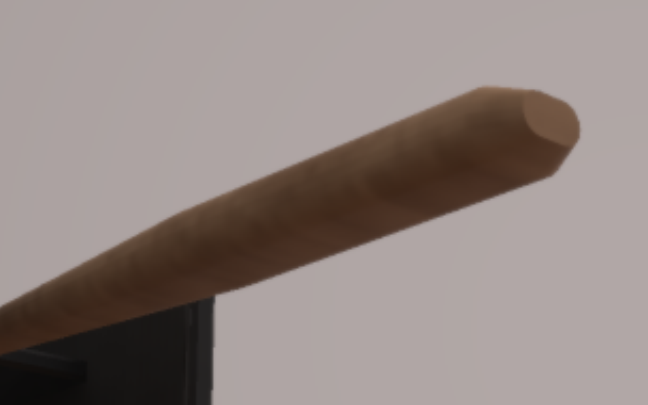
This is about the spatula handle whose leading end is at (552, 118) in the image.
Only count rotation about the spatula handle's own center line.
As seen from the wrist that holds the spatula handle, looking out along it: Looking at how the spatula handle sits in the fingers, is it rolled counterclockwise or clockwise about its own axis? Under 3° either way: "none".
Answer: none
